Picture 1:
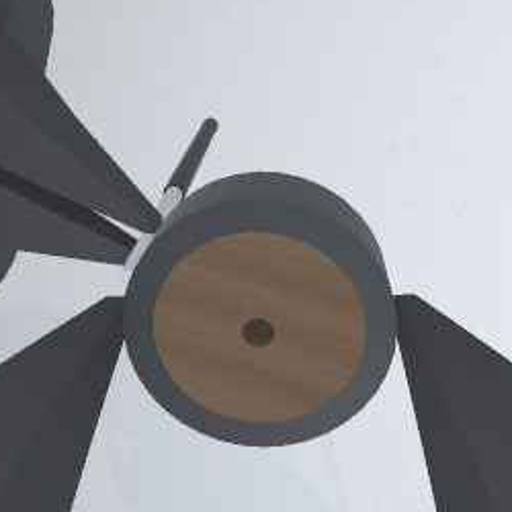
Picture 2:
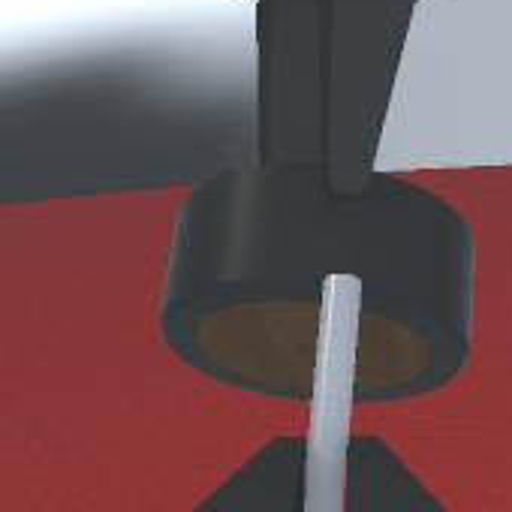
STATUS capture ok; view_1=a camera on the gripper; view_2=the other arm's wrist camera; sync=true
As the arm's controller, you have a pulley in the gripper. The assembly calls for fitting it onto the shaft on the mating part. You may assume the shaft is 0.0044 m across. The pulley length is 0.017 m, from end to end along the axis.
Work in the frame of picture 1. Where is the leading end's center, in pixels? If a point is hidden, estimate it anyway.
(264, 289)
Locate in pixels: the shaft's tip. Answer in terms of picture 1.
(129, 281)
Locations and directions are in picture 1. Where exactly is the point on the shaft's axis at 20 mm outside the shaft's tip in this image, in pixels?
(105, 330)
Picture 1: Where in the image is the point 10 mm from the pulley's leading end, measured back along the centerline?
(261, 313)
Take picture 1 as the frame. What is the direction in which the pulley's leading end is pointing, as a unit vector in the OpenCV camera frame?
[0.04, -0.38, 0.92]
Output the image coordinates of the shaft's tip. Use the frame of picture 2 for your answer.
(342, 282)
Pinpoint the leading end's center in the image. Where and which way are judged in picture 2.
(312, 351)
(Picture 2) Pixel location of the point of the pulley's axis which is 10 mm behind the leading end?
(319, 287)
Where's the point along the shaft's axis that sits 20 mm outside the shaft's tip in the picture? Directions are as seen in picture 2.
(355, 144)
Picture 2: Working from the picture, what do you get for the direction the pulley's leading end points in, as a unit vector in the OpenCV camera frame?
[-0.09, 0.94, -0.32]
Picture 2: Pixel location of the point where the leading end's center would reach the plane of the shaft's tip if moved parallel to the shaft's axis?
(311, 362)
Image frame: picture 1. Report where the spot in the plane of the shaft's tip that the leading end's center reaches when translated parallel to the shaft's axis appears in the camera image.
(265, 286)
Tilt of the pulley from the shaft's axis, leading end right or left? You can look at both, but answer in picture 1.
Right
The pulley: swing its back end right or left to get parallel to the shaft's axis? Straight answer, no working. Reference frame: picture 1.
Right
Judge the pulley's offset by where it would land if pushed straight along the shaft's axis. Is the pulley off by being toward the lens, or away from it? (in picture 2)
Away from the lens, 24.7 mm.
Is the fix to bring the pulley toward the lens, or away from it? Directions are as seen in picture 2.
Toward the lens, 24.7 mm.
